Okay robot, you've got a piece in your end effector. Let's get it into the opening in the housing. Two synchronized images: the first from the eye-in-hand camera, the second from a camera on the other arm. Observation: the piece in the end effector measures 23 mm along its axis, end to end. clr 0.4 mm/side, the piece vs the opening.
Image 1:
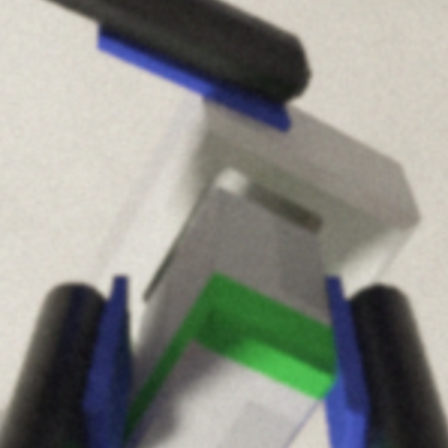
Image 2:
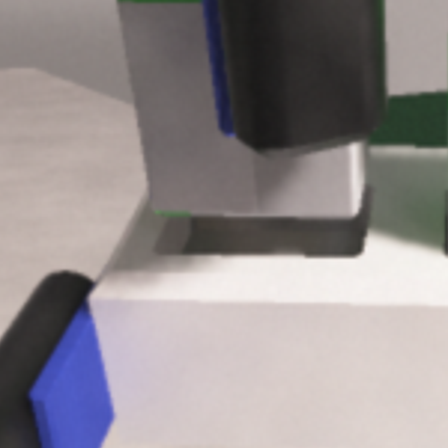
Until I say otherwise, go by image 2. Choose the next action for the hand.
It's lined up and straight, so slide it straight in.
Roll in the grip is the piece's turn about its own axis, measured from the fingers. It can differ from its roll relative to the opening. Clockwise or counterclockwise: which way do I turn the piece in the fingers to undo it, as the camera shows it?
counterclockwise
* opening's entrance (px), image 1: (230, 261)
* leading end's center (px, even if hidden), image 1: (228, 275)
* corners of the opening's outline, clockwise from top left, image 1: (218, 163), (327, 219), (241, 350), (137, 301)
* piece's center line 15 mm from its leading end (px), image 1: (227, 364)
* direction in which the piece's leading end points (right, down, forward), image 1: [0.00, -0.44, 0.90]
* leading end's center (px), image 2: (266, 186)
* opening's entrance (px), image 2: (268, 217)
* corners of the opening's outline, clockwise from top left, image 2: (185, 181), (375, 184), (363, 258), (150, 254)
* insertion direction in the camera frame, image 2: [0.00, 0.83, 0.55]
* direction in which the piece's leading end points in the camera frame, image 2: [0.00, 0.83, 0.55]
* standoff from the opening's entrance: 3 mm
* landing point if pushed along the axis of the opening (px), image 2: (269, 218)
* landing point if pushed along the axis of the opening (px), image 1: (229, 261)
